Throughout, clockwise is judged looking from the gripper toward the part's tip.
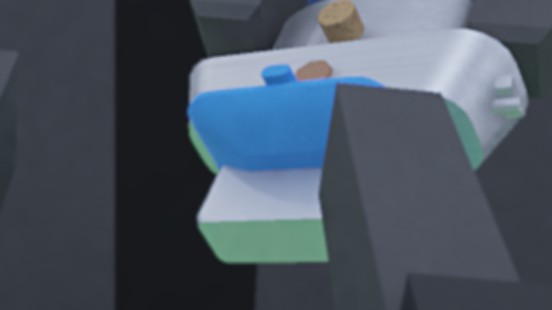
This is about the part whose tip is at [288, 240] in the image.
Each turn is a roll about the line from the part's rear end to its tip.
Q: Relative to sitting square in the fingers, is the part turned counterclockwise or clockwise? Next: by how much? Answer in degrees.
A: clockwise, 14°
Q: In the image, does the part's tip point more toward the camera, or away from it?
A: toward
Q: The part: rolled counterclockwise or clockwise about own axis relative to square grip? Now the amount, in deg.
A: clockwise, 14°
